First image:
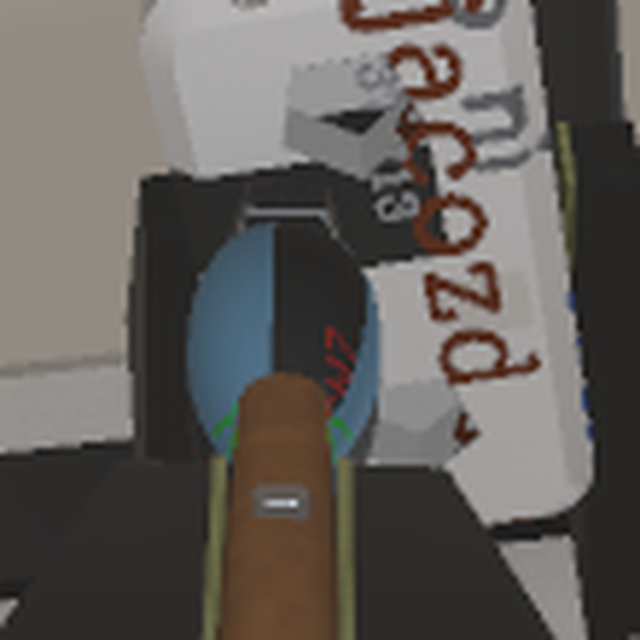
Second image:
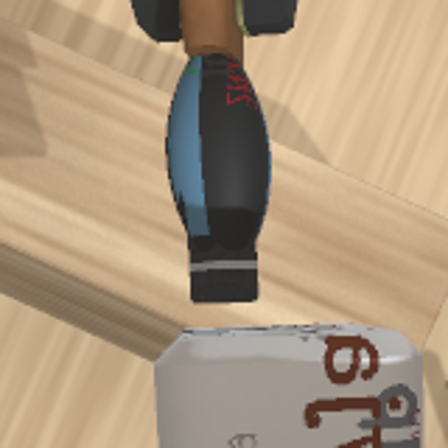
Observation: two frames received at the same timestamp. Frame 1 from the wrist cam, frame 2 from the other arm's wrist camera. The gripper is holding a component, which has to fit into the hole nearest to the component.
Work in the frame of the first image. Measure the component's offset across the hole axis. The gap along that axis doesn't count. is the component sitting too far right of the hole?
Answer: no
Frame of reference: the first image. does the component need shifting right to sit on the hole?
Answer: yes
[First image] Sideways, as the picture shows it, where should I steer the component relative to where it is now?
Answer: Further right
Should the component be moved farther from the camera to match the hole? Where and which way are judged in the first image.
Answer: No
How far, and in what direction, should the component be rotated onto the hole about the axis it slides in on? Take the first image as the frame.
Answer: 12 degrees counterclockwise
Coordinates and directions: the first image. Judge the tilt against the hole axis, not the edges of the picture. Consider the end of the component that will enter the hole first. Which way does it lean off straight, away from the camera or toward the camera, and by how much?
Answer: Away from the camera, 2°
